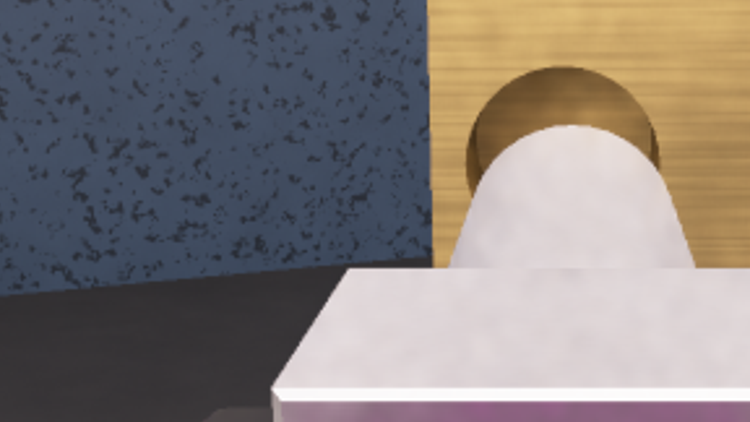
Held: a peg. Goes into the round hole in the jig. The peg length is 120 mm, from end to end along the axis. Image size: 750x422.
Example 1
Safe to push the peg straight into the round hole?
Yes. It's lined up and straight, so guide it straight in.
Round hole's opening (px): [562, 164]
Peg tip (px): [571, 228]
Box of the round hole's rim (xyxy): [466, 67, 659, 259]
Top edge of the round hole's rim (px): [562, 66]
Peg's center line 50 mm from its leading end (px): [571, 328]
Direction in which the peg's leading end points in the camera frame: [0.00, -0.26, 0.97]
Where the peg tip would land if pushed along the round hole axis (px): [572, 158]
